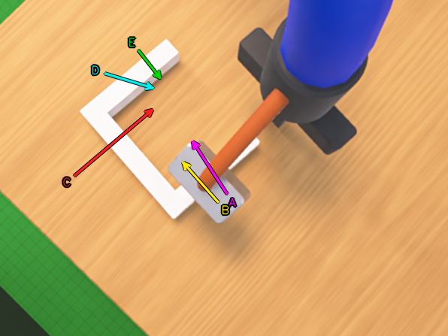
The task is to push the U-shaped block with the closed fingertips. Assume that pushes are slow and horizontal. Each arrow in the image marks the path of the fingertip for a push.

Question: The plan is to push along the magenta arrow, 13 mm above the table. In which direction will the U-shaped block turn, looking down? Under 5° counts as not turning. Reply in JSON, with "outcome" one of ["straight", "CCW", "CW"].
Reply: {"outcome": "CCW"}
